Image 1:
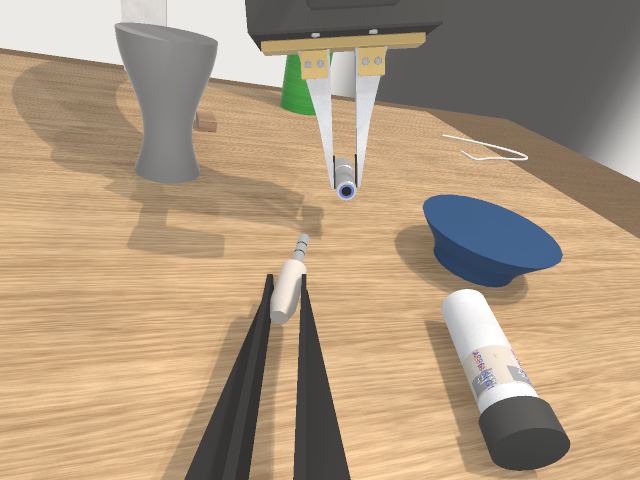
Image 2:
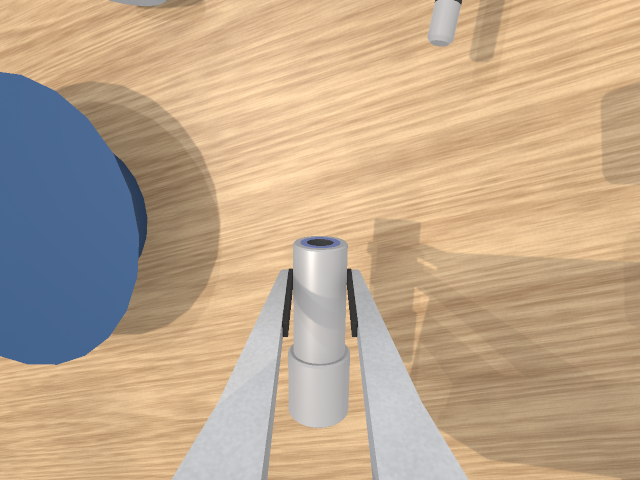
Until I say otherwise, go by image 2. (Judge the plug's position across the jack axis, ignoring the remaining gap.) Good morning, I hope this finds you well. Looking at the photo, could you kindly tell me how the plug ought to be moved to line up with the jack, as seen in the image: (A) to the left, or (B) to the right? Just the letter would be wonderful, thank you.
A
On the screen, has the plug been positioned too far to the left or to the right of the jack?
It has been positioned too far to the right.
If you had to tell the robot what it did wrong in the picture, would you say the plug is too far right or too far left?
I'd say it's too far right.
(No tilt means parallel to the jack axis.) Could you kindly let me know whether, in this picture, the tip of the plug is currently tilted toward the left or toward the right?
The tip is tilted toward the left.
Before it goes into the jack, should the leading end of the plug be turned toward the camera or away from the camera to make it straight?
away
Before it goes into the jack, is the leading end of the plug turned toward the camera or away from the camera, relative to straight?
toward
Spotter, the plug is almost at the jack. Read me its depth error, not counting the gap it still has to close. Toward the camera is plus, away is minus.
-11.6 mm
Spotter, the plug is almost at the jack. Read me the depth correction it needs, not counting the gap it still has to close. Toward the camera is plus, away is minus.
+11.6 mm
